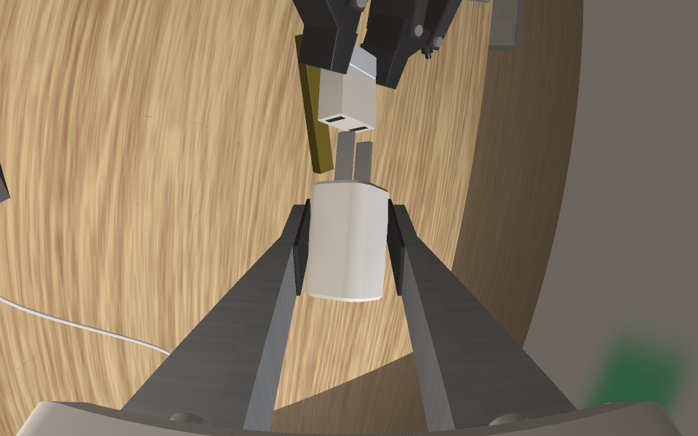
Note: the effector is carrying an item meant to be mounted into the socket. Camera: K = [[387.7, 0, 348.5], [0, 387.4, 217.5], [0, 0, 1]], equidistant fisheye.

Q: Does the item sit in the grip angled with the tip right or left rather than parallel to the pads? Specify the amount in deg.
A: right, 4.3°
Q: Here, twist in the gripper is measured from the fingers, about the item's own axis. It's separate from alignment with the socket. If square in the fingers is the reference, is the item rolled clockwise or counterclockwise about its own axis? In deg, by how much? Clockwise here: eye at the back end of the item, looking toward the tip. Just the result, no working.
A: counterclockwise, 31.7°
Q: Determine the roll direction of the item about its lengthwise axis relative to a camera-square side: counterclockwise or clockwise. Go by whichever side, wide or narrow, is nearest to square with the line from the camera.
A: counterclockwise
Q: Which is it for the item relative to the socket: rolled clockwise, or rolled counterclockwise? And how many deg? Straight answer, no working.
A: clockwise, 8.0°
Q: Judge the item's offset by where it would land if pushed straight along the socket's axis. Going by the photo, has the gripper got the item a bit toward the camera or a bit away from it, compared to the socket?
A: A bit away from the camera, 4.5 mm.
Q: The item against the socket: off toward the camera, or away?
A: away
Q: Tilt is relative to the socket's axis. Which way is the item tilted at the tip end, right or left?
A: Right
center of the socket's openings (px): (347, 124)
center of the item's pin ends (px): (356, 137)
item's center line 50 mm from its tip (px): (345, 276)
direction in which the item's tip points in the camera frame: [0.07, -0.99, 0.10]
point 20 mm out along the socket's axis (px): (345, 179)
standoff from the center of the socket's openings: 3.2 mm
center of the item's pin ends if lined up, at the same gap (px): (346, 132)
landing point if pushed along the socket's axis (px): (356, 128)
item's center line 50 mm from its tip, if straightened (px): (351, 276)
